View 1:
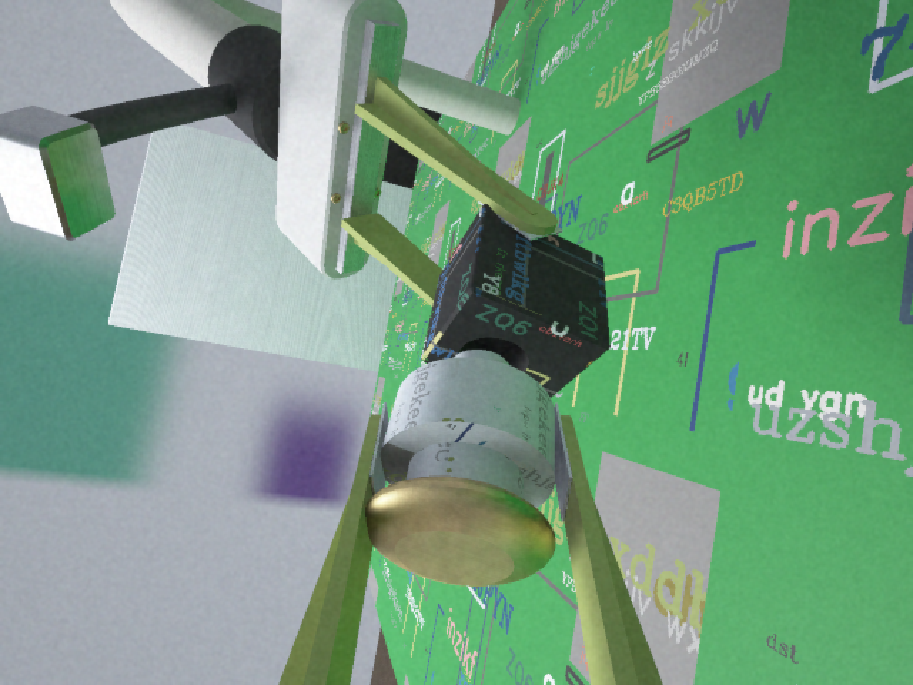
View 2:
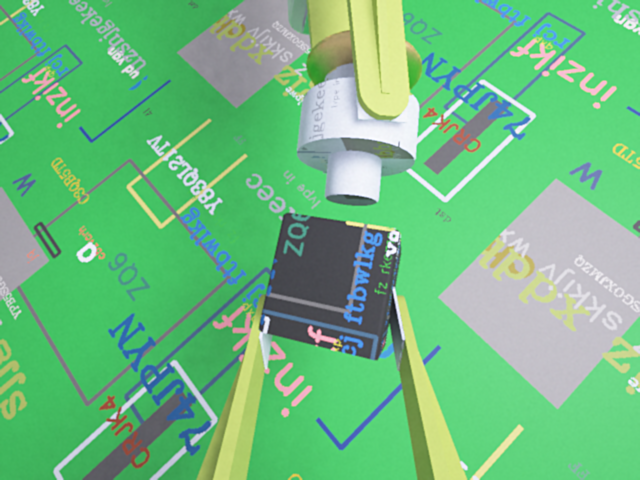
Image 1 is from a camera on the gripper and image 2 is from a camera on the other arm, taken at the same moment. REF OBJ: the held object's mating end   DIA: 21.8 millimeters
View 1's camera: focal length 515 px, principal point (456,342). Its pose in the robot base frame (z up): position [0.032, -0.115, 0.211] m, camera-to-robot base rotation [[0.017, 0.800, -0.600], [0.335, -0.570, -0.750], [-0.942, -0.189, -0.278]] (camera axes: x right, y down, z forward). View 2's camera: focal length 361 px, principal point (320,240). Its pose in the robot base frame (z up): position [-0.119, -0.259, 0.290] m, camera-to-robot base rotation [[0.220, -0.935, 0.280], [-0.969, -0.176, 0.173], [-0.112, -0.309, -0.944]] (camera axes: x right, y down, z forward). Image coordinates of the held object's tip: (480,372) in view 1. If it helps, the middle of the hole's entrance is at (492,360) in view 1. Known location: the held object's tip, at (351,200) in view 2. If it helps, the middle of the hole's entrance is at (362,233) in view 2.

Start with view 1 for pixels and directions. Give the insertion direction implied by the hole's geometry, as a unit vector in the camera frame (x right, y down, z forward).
[0.13, -0.76, 0.64]
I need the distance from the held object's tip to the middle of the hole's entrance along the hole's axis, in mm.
11.5 mm
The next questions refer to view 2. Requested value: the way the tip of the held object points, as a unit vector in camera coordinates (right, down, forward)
[-0.10, 0.99, -0.10]
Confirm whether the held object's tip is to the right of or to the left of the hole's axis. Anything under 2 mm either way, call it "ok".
left
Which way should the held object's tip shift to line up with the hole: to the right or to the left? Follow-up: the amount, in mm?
right, 6.9 mm
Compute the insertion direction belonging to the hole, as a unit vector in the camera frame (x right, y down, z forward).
[-0.20, 0.97, -0.13]
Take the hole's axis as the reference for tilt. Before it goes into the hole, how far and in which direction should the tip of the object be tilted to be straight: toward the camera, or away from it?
2° toward the camera
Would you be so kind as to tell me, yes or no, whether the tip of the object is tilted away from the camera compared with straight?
Yes
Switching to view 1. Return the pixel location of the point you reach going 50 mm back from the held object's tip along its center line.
(459,515)
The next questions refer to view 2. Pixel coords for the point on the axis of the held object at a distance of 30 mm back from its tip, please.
(357,129)
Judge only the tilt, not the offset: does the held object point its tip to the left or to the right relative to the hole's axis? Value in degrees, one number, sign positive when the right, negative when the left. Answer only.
6
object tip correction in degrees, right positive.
-6
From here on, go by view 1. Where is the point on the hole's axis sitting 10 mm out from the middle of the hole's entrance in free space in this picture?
(490,384)
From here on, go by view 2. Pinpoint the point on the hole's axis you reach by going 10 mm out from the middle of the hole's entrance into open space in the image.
(366,210)
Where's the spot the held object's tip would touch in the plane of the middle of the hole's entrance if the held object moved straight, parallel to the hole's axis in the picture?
(345,228)
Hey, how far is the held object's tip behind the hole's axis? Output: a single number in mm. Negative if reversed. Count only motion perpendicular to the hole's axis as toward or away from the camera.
-5.4
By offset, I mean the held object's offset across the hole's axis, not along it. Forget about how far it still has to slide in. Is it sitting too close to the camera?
Yes
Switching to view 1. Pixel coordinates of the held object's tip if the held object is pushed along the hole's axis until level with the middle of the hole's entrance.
(483,345)
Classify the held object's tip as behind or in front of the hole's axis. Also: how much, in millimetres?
in front, 8.0 mm
